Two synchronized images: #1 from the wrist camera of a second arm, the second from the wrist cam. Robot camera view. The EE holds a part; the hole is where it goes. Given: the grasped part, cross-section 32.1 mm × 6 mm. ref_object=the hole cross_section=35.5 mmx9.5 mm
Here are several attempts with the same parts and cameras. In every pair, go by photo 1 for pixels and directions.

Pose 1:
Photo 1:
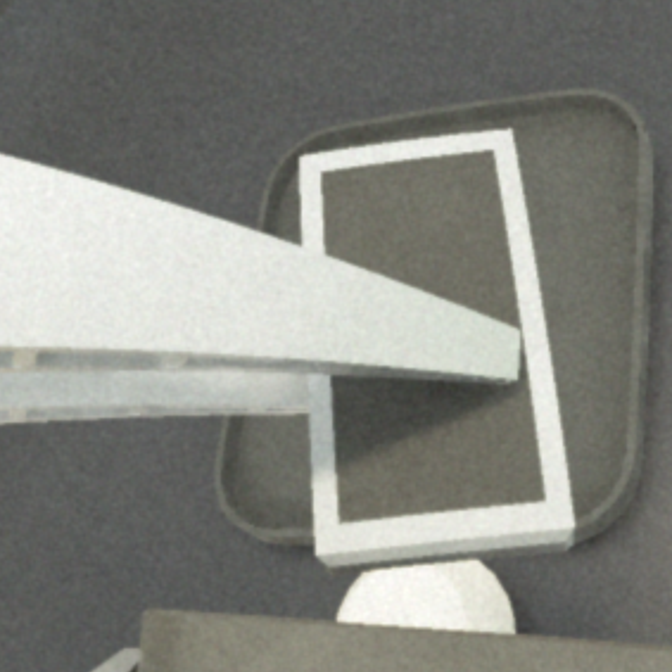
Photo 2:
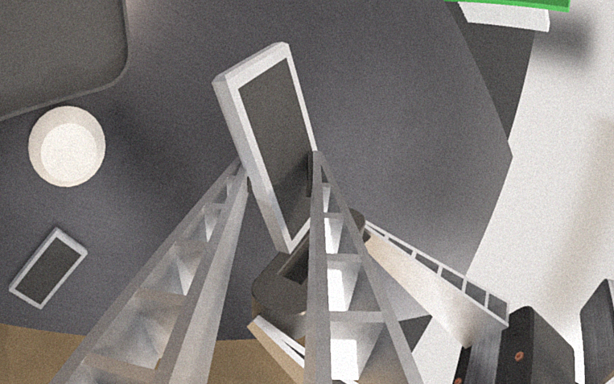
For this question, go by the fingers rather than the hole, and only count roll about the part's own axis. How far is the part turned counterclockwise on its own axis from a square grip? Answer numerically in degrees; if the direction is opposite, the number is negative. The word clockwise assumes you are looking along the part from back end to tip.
-29
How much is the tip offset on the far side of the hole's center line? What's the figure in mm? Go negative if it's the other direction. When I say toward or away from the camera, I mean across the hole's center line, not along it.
4.5

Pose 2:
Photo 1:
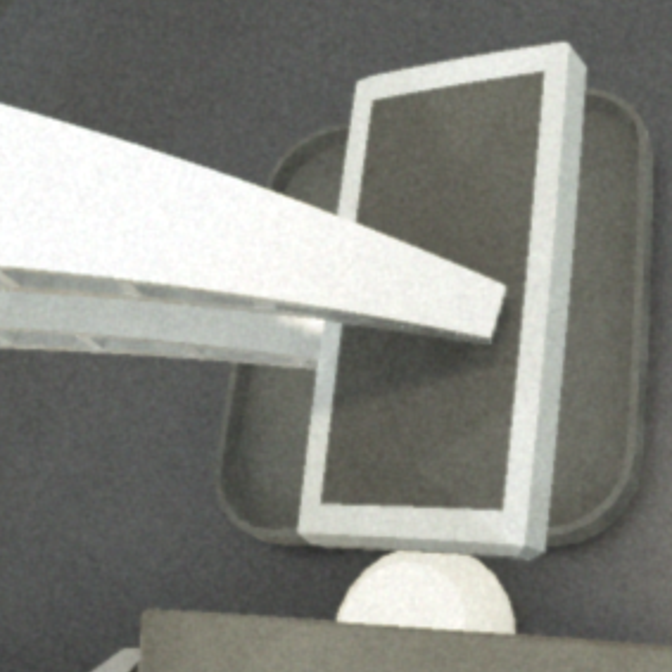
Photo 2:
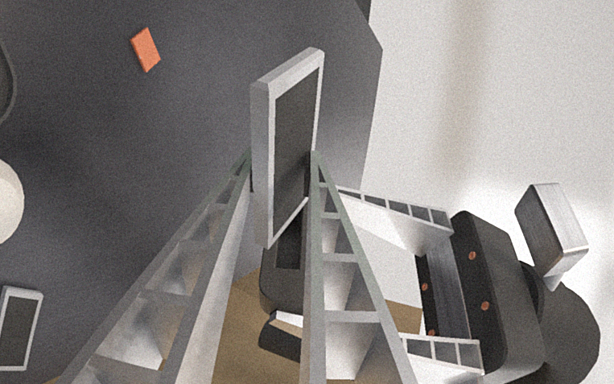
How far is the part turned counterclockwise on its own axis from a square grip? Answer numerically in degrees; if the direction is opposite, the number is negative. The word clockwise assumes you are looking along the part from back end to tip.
-27
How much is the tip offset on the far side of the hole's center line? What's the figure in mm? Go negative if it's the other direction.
3.1

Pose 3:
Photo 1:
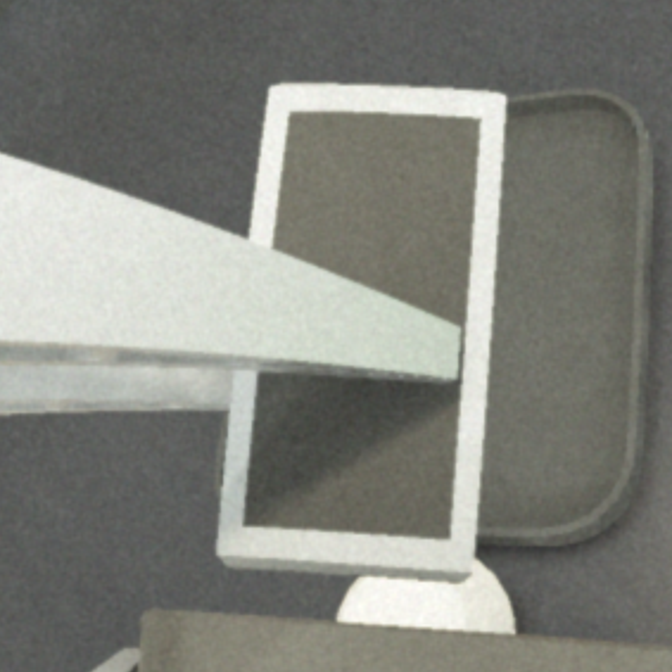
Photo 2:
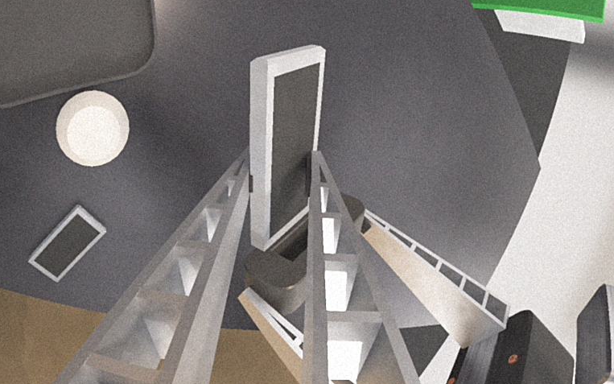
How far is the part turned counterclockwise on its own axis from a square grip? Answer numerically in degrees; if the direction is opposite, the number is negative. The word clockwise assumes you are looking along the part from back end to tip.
-31
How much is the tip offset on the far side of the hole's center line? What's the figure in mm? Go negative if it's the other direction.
6.3

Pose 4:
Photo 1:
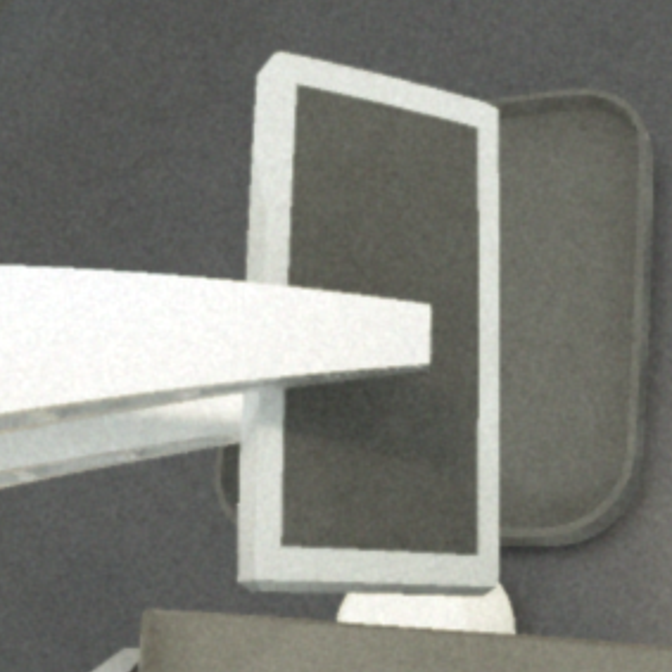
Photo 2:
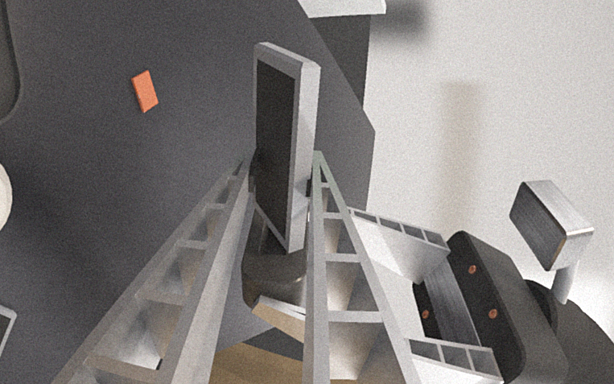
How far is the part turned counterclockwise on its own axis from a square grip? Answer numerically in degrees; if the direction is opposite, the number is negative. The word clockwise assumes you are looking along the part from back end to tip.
32
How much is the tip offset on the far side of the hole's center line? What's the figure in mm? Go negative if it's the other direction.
0.1
